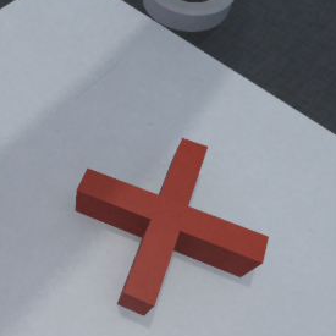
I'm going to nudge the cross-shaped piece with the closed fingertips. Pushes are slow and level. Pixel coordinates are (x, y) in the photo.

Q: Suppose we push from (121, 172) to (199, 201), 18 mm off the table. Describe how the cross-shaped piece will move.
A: It slides, and turns clockwise by about 30° (seen from above).
